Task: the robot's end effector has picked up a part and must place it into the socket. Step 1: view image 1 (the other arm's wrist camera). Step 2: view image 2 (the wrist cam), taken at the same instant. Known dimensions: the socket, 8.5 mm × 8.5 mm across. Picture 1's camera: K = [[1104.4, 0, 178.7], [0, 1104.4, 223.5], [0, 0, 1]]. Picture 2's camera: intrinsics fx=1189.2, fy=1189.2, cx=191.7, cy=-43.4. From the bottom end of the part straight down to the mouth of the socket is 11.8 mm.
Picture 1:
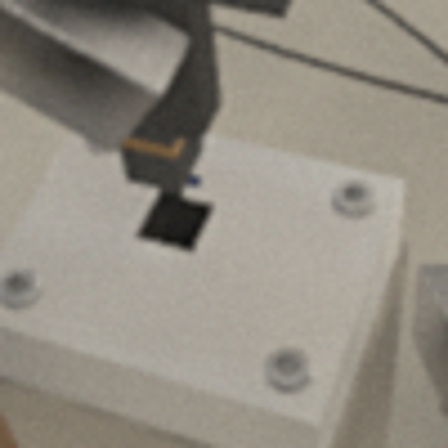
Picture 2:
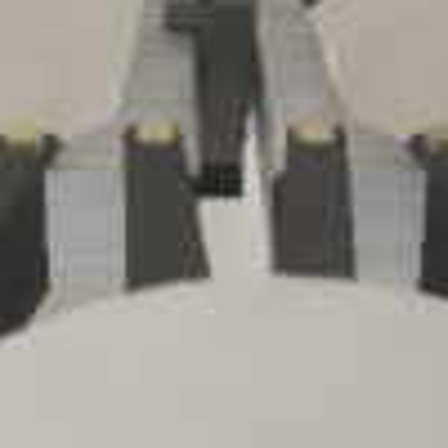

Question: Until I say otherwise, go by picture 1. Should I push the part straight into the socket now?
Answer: Yes. It's lined up and straight, so slide it straight in.
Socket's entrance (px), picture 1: x=175, y=221
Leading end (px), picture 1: x=165, y=167
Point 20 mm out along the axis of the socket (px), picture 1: x=157, y=124
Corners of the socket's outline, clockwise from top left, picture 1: x=158, y=189, x=216, y=204, x=193, y=253, x=134, y=237
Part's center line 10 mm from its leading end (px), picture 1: x=155, y=115
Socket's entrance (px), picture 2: x=219, y=177
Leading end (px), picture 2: x=220, y=143
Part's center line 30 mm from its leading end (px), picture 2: x=224, y=42
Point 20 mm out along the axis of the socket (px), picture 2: x=221, y=118
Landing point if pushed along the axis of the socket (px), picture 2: x=219, y=177
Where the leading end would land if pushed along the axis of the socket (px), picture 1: x=175, y=221
